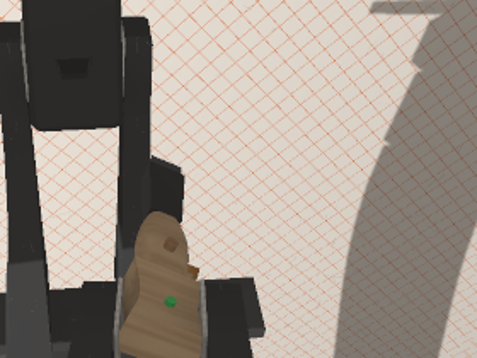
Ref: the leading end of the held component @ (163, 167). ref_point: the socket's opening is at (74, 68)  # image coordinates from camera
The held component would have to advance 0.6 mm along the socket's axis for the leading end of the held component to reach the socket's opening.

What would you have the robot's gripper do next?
Tilt the held component's tail end 10° right and 5° closer to the camera, pivoting on its tip. Roll it 25° counterclockwise, as seen from its tail end. Shift the held component 13 mm left and 28 mm closer to the camera. Then guide it straight in.
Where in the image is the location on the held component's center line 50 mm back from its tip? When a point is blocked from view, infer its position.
(161, 289)
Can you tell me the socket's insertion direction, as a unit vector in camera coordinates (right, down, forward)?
[-0.08, -0.46, 0.88]
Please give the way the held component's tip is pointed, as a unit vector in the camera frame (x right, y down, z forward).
[0.05, -0.58, 0.81]
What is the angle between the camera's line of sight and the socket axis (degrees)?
12°
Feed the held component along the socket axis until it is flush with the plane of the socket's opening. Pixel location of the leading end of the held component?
(162, 166)
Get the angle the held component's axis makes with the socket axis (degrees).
11°
